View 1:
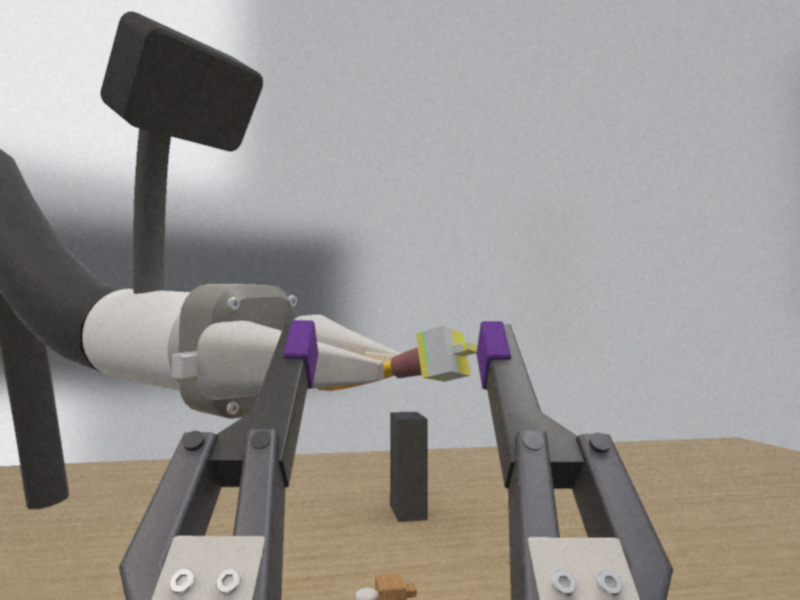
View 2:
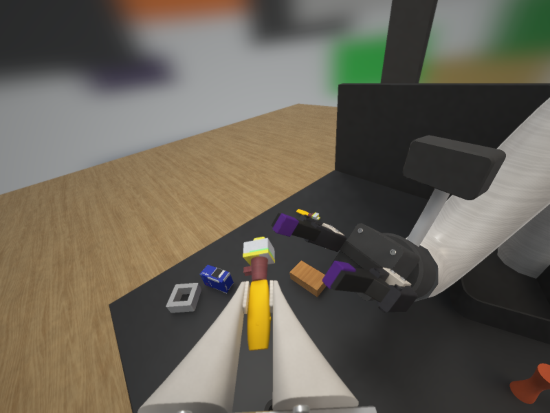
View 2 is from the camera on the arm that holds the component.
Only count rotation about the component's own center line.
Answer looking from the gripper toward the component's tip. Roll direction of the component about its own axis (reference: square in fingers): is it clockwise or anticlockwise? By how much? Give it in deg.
anticlockwise, 14°
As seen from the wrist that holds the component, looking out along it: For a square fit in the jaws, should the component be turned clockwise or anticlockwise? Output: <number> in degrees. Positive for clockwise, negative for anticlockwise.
14
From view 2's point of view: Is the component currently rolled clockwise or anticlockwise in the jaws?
anticlockwise
